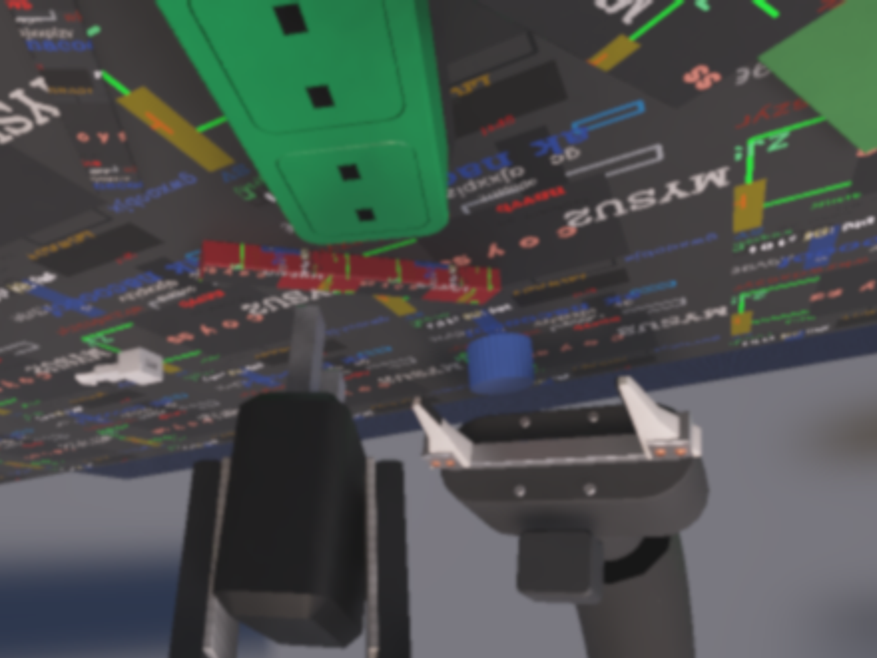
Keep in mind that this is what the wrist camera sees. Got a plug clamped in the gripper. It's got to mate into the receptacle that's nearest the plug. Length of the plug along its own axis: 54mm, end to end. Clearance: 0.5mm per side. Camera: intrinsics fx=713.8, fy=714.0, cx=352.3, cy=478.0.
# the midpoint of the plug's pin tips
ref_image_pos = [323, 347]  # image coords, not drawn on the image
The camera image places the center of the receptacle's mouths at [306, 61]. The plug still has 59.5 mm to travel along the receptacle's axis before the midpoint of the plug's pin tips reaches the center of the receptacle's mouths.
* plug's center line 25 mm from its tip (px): [310, 470]
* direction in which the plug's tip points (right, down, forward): [0.08, -0.93, 0.35]
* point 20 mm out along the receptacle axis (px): [304, 153]
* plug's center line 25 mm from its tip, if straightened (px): [320, 478]
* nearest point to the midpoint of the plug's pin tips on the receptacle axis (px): [300, 347]
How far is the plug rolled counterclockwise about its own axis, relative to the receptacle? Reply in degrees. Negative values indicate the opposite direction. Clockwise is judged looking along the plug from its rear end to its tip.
-3
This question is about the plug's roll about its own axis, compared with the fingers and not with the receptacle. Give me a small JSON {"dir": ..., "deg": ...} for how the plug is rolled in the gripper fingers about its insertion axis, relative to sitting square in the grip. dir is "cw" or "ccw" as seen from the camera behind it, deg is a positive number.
{"dir": "ccw", "deg": 9}
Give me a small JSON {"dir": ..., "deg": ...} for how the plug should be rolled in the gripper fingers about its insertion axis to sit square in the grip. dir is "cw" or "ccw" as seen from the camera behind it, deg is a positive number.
{"dir": "cw", "deg": 9}
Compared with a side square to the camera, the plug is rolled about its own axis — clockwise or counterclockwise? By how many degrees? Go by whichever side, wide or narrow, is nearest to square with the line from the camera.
14° counterclockwise
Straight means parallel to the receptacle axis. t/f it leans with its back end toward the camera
true
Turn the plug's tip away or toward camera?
toward
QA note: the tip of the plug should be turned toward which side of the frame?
Left
